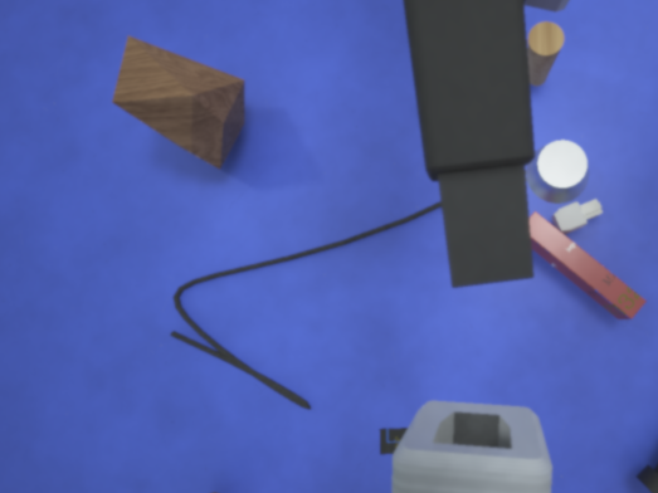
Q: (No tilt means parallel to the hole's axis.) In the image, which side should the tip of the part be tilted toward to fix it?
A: Left
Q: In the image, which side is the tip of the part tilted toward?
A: Right
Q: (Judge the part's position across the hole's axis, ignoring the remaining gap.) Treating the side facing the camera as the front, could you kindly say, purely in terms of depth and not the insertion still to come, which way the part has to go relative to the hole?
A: Toward the back
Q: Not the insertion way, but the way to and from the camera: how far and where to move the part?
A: 3.5 mm farther from the camera
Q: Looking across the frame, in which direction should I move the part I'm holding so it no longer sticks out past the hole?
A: To the left.
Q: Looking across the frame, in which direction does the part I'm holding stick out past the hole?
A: To the right.
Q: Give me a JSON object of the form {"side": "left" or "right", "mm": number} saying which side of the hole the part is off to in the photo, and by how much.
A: {"side": "right", "mm": 1.4}
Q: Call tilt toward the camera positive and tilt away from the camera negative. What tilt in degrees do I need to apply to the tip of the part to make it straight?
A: +9.2°
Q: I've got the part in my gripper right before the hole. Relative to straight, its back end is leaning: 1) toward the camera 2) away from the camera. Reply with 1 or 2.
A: 1
